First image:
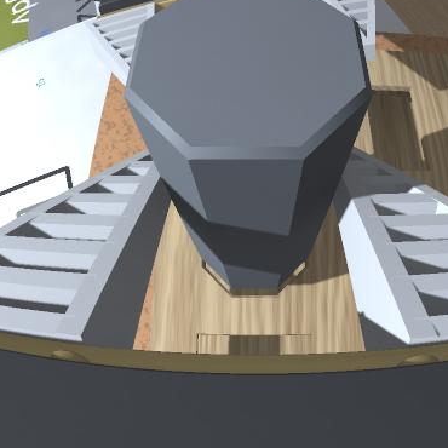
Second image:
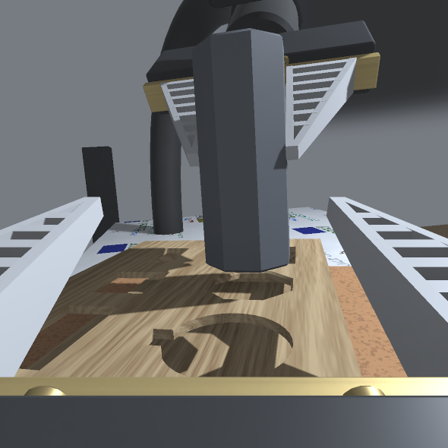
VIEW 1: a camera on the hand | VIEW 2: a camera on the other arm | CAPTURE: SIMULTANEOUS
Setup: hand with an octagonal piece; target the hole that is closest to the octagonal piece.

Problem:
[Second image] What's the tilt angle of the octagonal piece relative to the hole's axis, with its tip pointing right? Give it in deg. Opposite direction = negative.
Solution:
0
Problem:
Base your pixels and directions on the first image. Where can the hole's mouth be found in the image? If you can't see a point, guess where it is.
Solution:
(255, 245)
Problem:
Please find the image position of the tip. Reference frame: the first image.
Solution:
(254, 237)
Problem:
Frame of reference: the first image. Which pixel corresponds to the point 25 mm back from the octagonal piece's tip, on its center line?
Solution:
(253, 210)
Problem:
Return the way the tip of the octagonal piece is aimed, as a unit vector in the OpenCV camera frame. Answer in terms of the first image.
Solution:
[0.00, 0.45, 0.89]
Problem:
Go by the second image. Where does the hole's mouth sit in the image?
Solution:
(249, 283)
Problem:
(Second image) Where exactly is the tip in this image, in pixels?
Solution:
(248, 261)
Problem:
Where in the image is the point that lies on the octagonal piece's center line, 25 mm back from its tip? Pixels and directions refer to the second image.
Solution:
(246, 205)
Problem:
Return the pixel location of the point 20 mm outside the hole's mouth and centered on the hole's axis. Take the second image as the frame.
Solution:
(247, 240)
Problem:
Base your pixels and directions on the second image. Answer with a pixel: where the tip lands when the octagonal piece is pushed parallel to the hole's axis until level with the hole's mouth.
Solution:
(250, 283)
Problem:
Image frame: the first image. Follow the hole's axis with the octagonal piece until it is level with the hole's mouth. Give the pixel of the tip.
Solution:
(254, 245)
